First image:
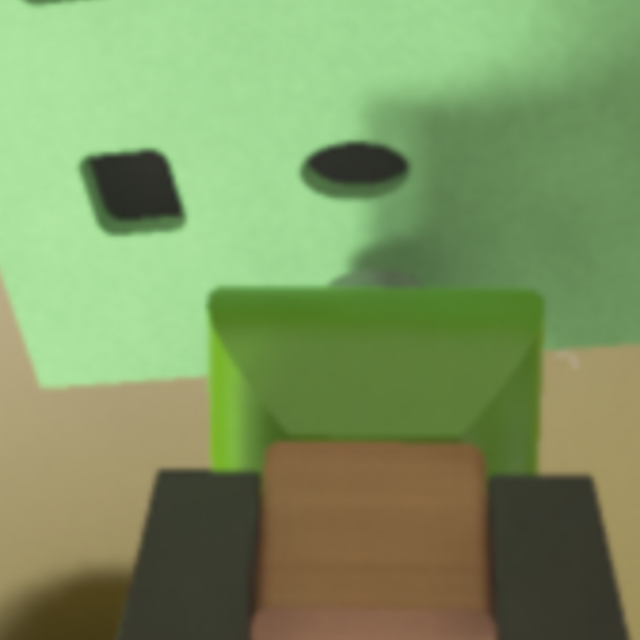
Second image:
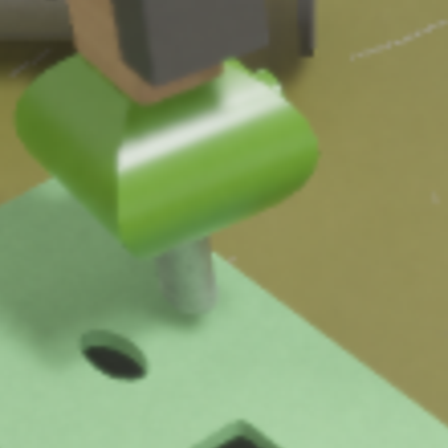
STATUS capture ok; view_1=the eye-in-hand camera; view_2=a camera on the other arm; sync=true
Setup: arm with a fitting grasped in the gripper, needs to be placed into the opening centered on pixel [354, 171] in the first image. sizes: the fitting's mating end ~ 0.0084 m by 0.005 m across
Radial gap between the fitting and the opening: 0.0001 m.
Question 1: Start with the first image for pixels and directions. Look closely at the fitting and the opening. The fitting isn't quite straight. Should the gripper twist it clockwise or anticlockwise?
anticlockwise
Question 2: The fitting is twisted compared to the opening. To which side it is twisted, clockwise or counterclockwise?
Clockwise
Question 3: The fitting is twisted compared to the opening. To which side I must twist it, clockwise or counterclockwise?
Counterclockwise
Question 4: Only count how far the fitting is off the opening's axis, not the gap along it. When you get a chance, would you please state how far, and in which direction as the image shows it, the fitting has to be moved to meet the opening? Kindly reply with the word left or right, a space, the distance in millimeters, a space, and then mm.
left 4.6 mm
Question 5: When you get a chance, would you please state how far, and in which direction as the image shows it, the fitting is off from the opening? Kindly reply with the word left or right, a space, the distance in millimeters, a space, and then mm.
right 4.6 mm
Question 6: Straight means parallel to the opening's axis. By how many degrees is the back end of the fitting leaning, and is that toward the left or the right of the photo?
9°, toward the right.
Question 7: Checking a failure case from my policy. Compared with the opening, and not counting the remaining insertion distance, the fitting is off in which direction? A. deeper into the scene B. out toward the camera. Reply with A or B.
A
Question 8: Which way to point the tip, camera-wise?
Toward the camera.
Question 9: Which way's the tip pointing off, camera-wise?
Away from the camera.
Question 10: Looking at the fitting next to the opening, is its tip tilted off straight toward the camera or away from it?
Its tip is tilted off away from the camera.
